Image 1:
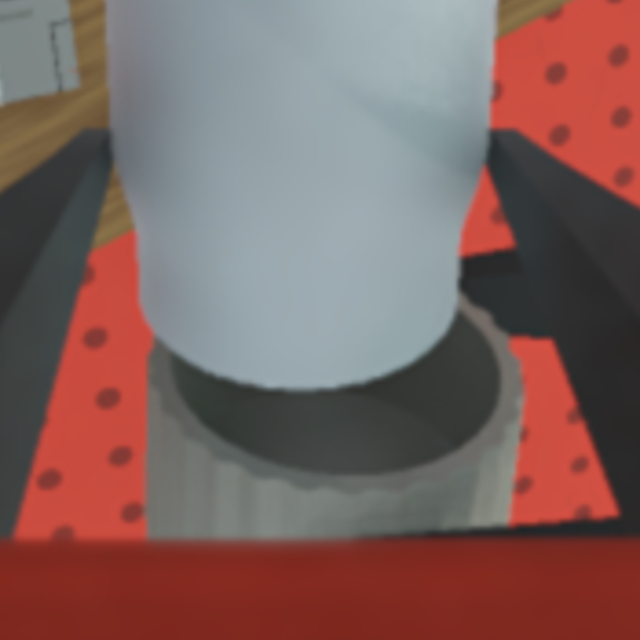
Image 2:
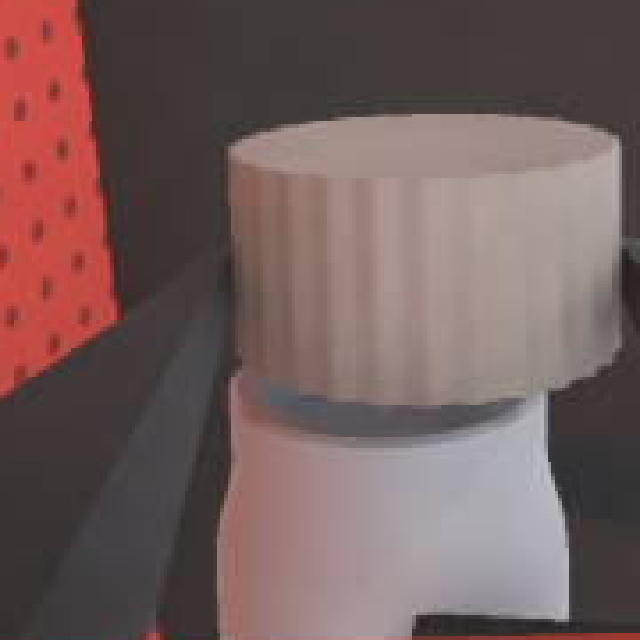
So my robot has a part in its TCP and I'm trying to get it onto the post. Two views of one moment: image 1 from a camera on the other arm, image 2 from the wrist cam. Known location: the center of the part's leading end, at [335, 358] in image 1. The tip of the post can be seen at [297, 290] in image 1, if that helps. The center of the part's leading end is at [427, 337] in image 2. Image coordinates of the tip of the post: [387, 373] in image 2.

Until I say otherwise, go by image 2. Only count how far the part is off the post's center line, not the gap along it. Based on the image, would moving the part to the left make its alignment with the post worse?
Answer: No
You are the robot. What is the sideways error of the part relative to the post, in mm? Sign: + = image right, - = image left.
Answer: +5.4 mm
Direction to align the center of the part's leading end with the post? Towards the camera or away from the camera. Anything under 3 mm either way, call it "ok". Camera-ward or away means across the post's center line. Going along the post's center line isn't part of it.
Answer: away
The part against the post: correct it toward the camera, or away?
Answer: away
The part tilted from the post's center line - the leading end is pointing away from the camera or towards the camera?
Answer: towards
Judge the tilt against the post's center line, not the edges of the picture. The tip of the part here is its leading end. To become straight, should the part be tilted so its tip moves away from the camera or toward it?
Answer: It should be tilted so its tip moves away from the camera.
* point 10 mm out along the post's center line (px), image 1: [296, 355]
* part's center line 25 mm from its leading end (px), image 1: [324, 514]
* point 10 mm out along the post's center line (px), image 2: [384, 300]
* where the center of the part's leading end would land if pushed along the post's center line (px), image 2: [429, 386]
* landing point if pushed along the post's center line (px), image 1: [336, 315]
